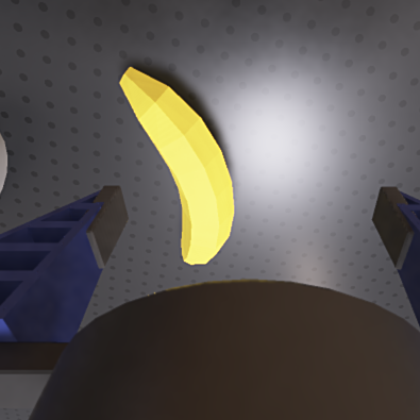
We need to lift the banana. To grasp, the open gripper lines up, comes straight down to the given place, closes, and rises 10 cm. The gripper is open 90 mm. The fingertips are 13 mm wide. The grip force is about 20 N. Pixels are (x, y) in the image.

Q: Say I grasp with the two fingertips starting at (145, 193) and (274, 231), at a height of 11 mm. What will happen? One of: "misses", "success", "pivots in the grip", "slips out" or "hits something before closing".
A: success
